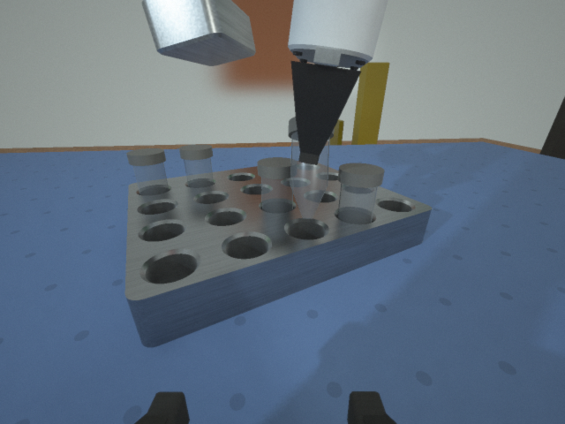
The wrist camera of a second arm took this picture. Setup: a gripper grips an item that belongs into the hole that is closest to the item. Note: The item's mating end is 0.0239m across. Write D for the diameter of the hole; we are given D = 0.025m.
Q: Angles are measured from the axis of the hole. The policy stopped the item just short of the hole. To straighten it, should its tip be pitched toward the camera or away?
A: Its tip should be pitched away from the camera.

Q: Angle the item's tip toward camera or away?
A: away

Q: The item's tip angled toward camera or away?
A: toward
